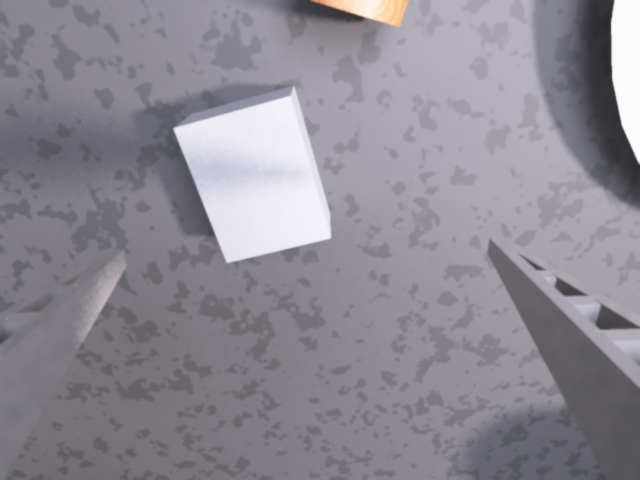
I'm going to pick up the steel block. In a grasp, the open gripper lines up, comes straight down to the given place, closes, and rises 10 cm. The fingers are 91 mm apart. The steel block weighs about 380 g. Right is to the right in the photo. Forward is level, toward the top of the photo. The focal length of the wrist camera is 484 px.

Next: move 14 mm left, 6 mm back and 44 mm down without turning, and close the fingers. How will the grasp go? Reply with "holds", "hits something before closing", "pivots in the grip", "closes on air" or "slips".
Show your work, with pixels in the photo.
Open fingertips: (134, 212) and (404, 203)
Their height above the table: 32 mm
Way in: clear.
Between the pads: nothing. They close 9 mm short of it.
Answer: closes on air
